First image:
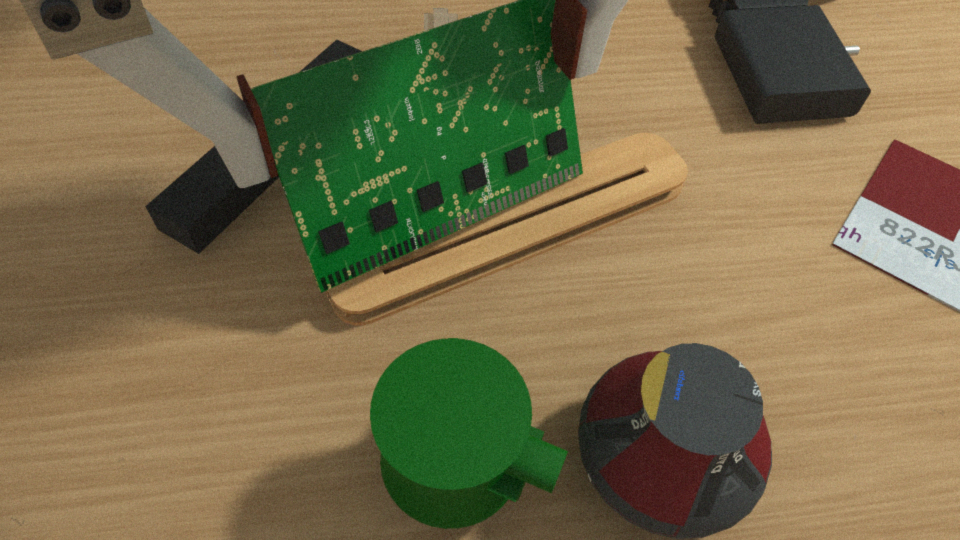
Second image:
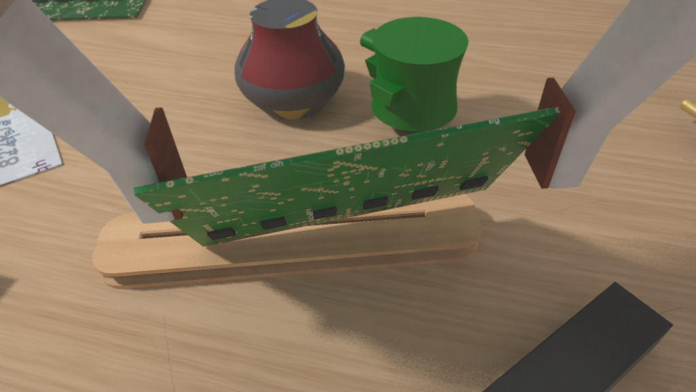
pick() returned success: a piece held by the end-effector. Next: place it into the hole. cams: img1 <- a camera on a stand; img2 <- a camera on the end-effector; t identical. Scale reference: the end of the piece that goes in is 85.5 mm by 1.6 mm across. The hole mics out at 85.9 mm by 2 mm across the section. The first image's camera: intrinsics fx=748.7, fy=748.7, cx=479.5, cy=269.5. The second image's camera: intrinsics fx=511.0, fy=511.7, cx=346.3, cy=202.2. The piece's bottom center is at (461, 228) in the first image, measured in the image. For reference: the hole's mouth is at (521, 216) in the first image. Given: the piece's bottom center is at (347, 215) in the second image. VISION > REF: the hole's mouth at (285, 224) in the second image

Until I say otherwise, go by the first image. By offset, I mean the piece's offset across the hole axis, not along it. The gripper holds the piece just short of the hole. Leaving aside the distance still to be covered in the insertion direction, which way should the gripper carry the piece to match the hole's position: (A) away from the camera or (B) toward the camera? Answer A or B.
A

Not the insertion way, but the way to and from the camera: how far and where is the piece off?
8.3 mm too close to the camera

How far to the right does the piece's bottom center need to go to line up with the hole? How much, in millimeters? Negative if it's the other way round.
16.8

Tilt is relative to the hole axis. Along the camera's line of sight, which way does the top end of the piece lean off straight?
Away from the camera

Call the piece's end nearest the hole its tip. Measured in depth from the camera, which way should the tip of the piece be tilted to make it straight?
Away from the camera

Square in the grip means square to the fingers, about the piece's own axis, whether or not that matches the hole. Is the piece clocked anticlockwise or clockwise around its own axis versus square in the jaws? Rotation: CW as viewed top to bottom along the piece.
Anticlockwise

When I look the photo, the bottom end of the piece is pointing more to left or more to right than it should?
right

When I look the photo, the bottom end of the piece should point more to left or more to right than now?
left

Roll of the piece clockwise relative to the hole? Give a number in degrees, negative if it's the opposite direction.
-7

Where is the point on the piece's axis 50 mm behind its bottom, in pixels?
(420, 48)

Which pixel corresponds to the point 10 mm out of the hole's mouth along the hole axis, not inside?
(524, 194)

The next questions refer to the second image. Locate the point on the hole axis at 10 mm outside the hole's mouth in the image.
(281, 201)

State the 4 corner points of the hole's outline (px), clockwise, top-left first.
(147, 232), (420, 211), (421, 216), (146, 237)

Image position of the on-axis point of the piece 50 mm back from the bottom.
(353, 155)

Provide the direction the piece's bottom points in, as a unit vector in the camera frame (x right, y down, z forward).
[-0.02, 0.27, 0.96]

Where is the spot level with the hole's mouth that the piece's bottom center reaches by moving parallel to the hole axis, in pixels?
(347, 223)

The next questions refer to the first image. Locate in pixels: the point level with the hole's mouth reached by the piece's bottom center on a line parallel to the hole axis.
(460, 235)

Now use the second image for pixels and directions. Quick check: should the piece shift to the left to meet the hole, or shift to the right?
It should shift to the left.

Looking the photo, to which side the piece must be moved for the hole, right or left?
Left
